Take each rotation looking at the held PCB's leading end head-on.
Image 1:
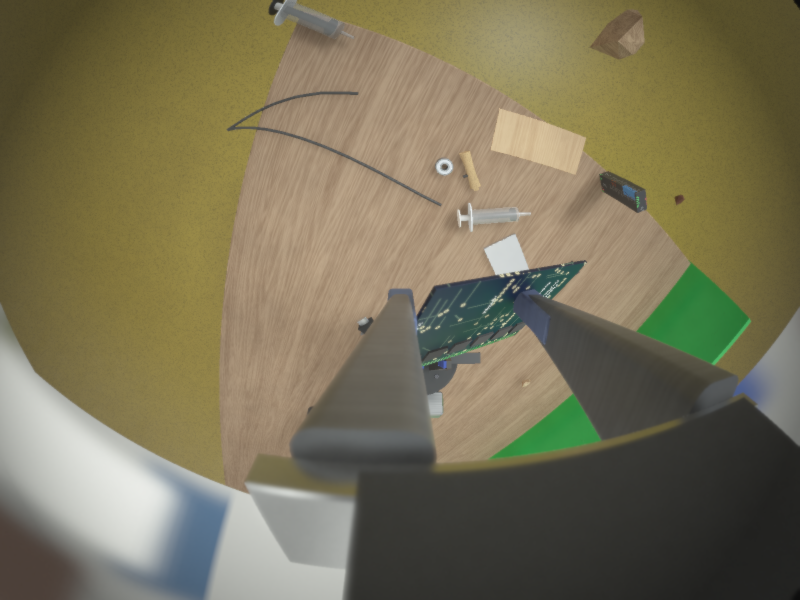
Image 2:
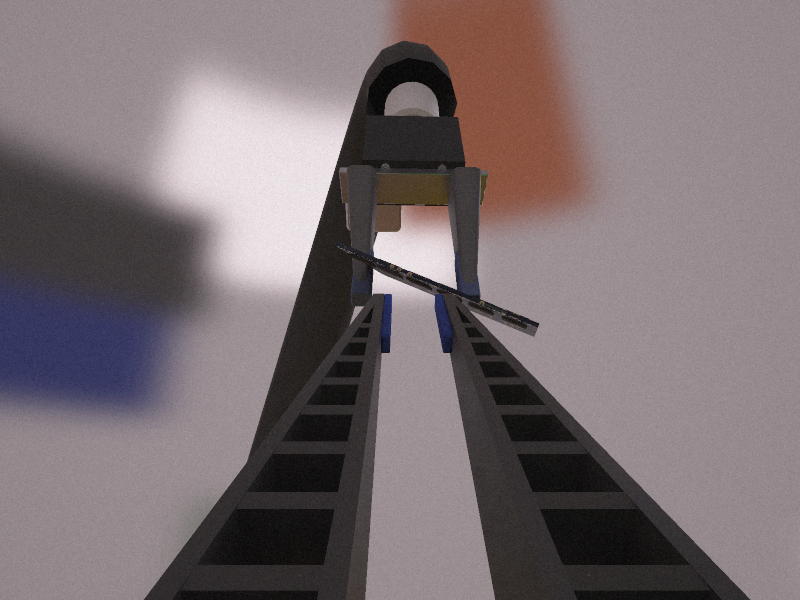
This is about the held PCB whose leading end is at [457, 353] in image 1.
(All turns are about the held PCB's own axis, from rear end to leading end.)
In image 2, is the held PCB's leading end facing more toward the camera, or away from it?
toward
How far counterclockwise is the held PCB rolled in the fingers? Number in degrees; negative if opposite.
-23
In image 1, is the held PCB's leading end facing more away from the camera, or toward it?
away
